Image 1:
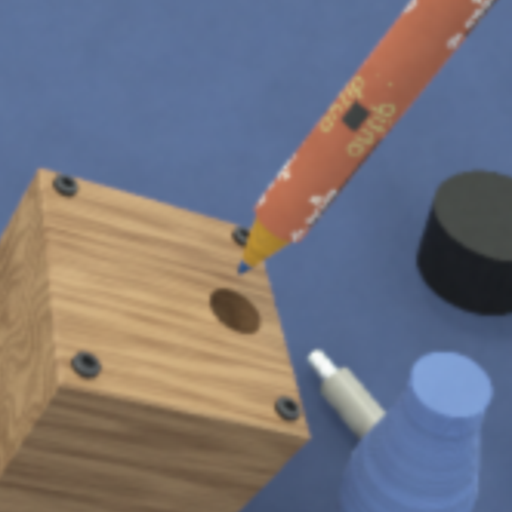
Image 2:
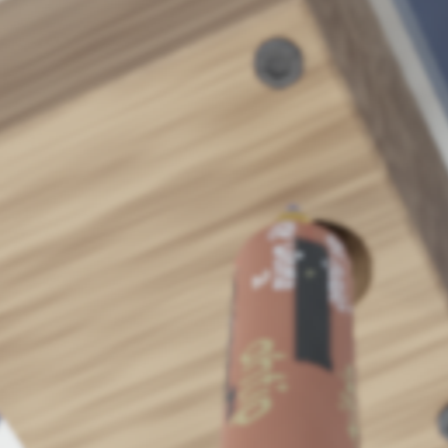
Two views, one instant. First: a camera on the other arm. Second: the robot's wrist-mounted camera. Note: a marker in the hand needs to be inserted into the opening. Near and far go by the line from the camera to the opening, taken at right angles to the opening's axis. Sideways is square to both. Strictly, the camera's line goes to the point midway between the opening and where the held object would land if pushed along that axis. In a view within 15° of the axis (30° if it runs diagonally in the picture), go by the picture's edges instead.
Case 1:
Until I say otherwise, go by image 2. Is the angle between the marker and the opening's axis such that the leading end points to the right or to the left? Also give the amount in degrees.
0°
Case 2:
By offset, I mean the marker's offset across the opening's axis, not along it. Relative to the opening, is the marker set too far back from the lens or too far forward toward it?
Too far forward toward the lens, 9.2 mm.
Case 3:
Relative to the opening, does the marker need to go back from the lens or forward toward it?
Back from the lens, 9.2 mm.
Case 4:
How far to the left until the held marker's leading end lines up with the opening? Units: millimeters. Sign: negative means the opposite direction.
-2.9
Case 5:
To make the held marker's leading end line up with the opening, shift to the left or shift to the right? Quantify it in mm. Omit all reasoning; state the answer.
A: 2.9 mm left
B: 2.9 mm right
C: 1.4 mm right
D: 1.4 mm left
B
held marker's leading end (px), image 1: (239, 273)
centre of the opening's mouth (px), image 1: (235, 311)
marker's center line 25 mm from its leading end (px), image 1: (298, 197)
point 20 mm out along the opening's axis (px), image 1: (282, 251)
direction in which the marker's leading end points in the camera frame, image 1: [-0.50, 0.57, 0.65]
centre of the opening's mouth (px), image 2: (318, 270)
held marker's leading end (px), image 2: (293, 209)
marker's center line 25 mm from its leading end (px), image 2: (292, 306)
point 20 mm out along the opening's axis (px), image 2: (319, 350)
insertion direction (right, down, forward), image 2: [-0.02, -0.49, 0.87]
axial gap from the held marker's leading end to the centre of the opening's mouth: 2.9 mm
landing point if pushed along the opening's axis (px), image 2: (293, 199)
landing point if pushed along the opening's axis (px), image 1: (232, 281)
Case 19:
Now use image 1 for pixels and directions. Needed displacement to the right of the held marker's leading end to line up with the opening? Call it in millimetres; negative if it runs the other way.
4.5
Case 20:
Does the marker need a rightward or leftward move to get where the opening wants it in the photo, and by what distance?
Rightward, 4.5 mm
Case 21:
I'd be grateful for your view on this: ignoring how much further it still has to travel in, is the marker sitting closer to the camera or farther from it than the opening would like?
farther
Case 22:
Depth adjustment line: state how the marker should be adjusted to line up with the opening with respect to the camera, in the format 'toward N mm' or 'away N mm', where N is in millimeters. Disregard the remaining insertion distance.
toward 8.5 mm
